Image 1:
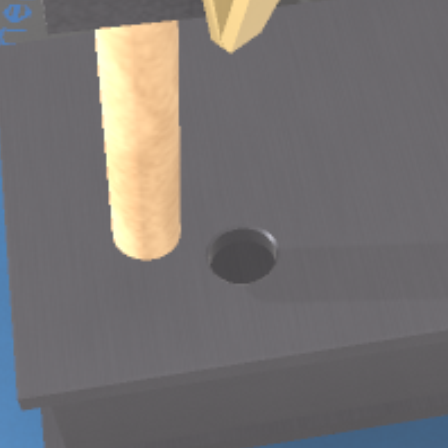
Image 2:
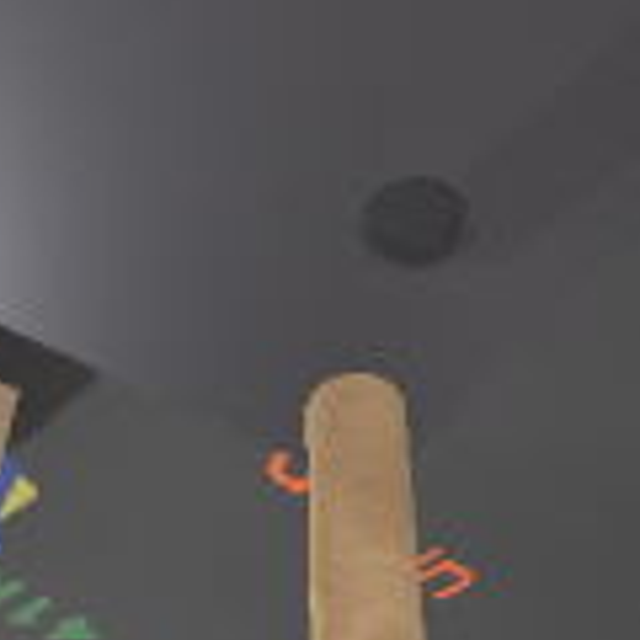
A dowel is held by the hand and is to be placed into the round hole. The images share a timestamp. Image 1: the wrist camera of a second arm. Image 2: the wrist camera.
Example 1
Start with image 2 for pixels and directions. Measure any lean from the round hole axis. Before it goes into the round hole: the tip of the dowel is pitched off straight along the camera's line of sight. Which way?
Away from the lens
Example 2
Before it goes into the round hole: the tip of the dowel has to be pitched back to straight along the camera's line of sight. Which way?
Toward the lens
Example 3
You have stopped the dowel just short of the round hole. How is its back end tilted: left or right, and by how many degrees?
Right, 4°
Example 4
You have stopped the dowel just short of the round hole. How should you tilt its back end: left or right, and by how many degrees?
Left, 4°
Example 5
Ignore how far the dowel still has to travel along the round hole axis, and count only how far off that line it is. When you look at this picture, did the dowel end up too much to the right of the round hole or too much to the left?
left
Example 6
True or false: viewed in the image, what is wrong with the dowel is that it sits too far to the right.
False
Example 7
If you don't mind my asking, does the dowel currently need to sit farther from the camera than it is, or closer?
closer
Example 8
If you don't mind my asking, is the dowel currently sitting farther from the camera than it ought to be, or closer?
farther
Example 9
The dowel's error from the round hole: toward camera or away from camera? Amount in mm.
Away from camera, 12 mm.
